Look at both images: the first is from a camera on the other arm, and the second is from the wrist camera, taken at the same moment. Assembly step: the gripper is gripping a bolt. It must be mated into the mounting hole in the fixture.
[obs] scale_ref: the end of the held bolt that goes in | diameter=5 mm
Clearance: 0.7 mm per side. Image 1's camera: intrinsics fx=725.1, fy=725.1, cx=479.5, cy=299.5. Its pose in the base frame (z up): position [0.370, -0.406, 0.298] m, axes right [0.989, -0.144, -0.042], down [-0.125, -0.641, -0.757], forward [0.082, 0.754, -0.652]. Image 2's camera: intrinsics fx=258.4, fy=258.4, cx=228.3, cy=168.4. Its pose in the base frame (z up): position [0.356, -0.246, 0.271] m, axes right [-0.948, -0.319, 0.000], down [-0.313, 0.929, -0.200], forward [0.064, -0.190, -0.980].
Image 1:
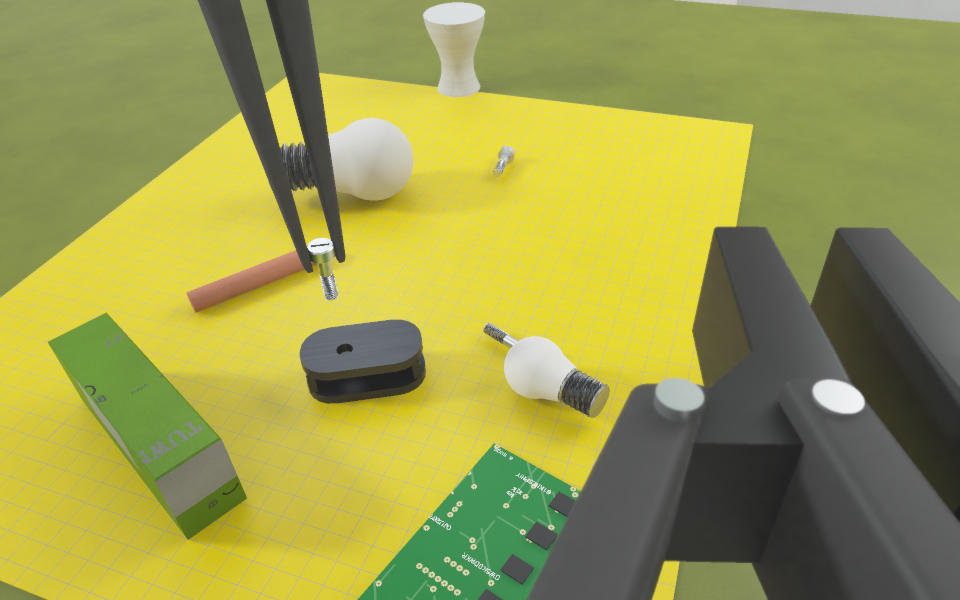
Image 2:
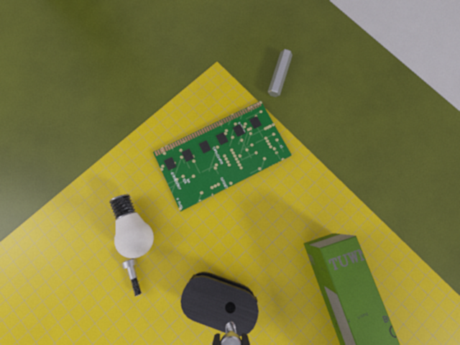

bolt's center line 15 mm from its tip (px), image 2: [230, 340]
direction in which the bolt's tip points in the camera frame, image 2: [0.00, 0.20, 0.98]
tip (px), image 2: [230, 326]
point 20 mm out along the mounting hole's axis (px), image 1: [335, 310]
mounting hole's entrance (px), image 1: [344, 349]
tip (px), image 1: [331, 296]
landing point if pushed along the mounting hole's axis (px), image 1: [343, 348]
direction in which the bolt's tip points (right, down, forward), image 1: [0.04, 0.76, 0.65]
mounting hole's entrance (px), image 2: [230, 307]
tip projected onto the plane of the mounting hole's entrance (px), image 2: [230, 309]
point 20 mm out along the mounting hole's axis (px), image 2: [230, 320]
